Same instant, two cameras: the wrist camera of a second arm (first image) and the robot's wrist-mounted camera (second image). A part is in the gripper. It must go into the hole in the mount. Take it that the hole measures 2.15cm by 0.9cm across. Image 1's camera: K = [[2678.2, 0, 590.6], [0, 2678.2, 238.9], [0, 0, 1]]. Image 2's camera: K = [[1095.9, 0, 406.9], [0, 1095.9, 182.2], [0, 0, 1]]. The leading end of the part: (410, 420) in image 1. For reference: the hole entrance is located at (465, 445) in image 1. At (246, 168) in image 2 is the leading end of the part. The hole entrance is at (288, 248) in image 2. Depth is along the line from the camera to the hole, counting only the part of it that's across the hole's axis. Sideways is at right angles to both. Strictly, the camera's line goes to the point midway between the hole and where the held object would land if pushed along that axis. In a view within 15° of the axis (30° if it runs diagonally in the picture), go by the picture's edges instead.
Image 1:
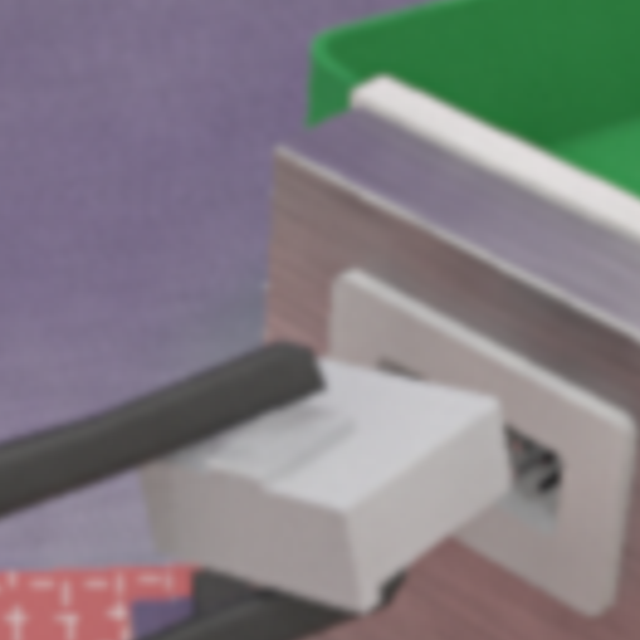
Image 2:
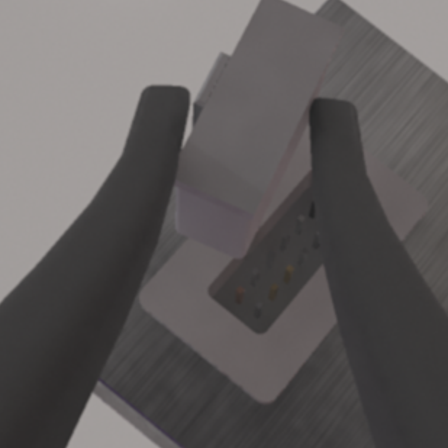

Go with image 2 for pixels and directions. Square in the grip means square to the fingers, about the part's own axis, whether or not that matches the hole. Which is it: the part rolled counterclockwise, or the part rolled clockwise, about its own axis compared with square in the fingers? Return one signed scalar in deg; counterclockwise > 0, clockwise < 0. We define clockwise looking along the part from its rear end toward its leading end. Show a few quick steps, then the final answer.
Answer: Across its leading end, its midline runs from (212, 153) to (279, 183)
Square in the fingers, that would run from (209, 165) to (282, 171)
So it's rolled about 21° clockwise
Final answer: -21
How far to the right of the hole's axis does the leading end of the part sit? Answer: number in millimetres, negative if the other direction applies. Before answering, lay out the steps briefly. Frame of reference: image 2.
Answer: Leading end at (246, 168), hole at (288, 248)
Gap along the axis ≈ 10.4 mm
Pushed straight in, it lands at (244, 195)
Its miss has a component of 51.7 px left
Scale that way ≈ 8.07 px/mm
Offset = 51.7 / 8.07 = 6.4 mm
Final answer: -6.4
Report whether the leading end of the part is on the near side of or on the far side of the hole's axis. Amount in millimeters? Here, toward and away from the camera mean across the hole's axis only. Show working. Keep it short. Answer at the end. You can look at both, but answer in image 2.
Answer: Image 2: leading end at (246, 168), hole at (288, 248)
Image 1: leading end at (410, 420), hole at (465, 445)
Let g be the gap along the axis, d the offset away from image 2's camera, and s the offset to the right in image 2
s ≈ -6.4 mm
In image 2 it looks 8.1 mm out along the axis: 0.26 g + 0.96 d + 0.09 s = 8.1
In image 1 it looks 2.8 mm out along the axis: 0.76 g - 0.62 d + 0.2 s = 2.8
Solving: g = 10.4 mm, d = 6.2 mm
Final answer: 6.2 mm to the far side
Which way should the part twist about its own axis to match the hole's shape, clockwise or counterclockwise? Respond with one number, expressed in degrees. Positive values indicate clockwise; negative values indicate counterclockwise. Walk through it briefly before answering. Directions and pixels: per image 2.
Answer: Across its leading end, its midline runs from (212, 153) to (279, 183)
Matched to the hole, that would run from (218, 145) to (274, 190)
So it's rolled about 15° counterclockwise
Final answer: 15
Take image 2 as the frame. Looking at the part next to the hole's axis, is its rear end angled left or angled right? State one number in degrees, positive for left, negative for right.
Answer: -2
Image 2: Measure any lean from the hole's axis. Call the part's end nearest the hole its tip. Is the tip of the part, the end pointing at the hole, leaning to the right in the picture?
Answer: No
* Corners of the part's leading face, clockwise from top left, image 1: (308, 354), (501, 397), (515, 489), (324, 442)
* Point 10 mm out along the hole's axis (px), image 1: (389, 492)
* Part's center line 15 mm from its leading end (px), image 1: (290, 502)
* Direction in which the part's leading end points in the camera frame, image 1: [0.59, -0.38, 0.71]
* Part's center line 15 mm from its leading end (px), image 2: (255, 118)
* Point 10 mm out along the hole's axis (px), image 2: (294, 226)
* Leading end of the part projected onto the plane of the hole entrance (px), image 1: (489, 373)
